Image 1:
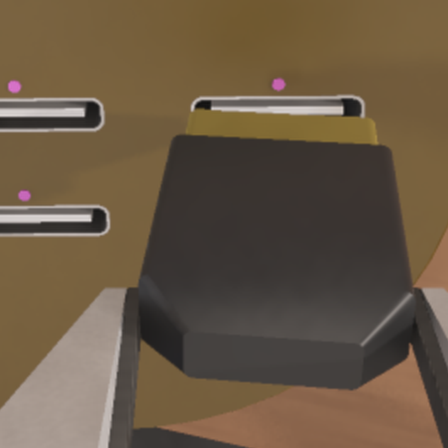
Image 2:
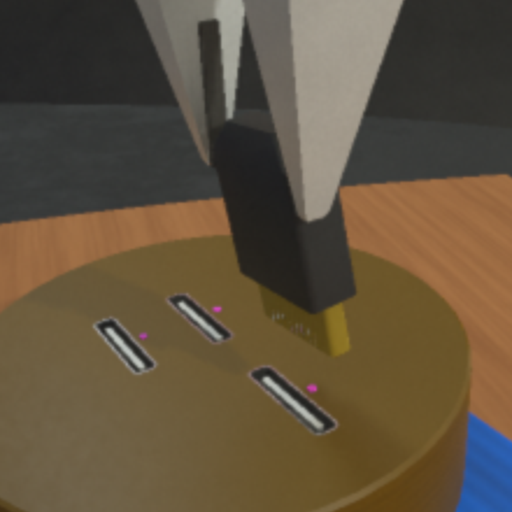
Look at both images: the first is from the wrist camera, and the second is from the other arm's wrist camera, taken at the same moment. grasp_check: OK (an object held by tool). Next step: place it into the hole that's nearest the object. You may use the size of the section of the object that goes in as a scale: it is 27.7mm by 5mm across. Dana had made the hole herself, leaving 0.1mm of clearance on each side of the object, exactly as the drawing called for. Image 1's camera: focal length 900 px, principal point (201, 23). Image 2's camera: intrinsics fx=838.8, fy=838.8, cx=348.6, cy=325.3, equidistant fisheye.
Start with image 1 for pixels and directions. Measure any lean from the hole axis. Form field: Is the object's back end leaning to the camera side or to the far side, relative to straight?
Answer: The back end leans 4° to the far side.
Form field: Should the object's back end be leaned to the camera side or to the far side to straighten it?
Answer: The back end should be leaned 4° to the camera side.
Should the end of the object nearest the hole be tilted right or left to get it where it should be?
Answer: left
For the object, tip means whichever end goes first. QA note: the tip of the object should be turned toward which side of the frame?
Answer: Left
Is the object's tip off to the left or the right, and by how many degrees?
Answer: The right, 7°
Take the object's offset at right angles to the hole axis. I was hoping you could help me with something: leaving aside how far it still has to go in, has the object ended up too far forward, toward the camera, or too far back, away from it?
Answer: forward
